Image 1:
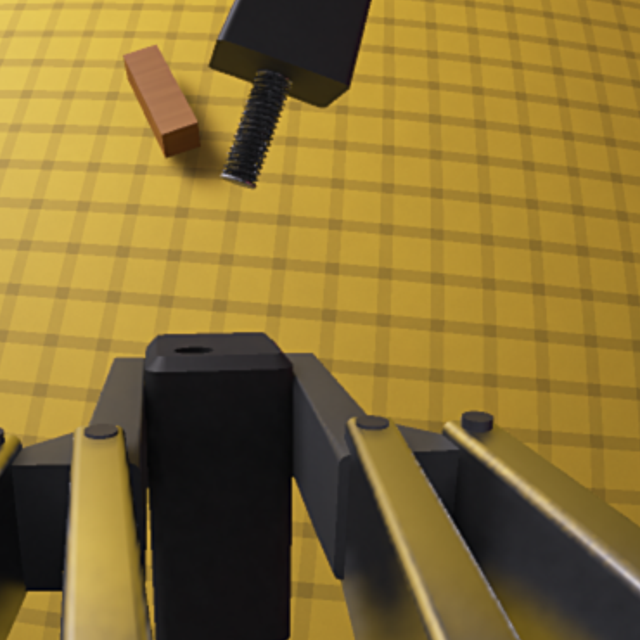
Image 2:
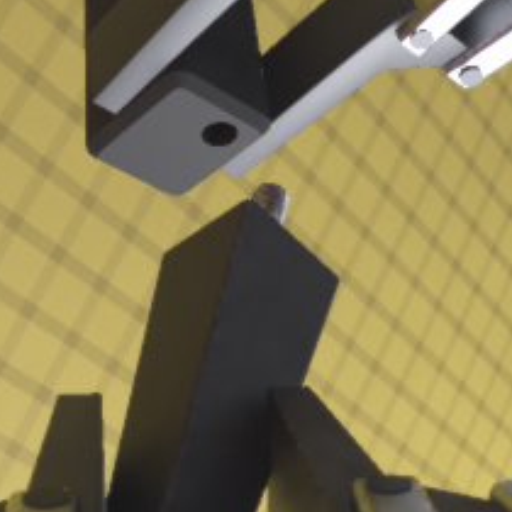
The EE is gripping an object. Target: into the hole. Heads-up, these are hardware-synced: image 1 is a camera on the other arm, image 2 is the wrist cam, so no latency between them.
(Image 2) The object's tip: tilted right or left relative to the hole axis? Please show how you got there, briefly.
Tip at x=271, y=195
50 mm back along its center line: x=202, y=430
If it were straight, that would be at x=305, y=473
The difference has a component of 96.9 px left
At about 7.25 px/mm, that's 96.9 / 7.25 = 13.4 mm
Its rear end leans asin(13.4 / 50) = 16° that way, so its tip points right
Final answer: Right
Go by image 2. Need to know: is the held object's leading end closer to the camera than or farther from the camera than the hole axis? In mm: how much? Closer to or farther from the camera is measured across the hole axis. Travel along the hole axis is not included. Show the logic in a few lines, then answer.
Image 2: tip at x=271, y=195, hole at x=219, y=134
Image 1: tip at x=237, y=183, hole at x=193, y=350
Let g be the gap along the axis, d the offset away from image 2's camera, and s the offset to the right in image 2
s ≈ 7.7 mm
In image 2 it looks 10.8 mm out along the axis: 0.75 g + 0.66 d - 0.02 s = 10.8
In image 1 it looks 7.1 mm across the axis (right is positive): -0.77 d - 0.64 s = 7.1
Solving: g = 28.4 mm, d = -15.6 mm
Final answer: 15.6 mm closer
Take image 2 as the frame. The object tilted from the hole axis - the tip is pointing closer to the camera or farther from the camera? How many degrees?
13 deg farther
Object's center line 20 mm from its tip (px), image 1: x=279, y=63
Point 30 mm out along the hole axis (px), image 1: x=191, y=176
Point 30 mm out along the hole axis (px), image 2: x=233, y=263
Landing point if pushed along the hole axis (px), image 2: x=254, y=72
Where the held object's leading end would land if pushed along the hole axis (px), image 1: x=239, y=367
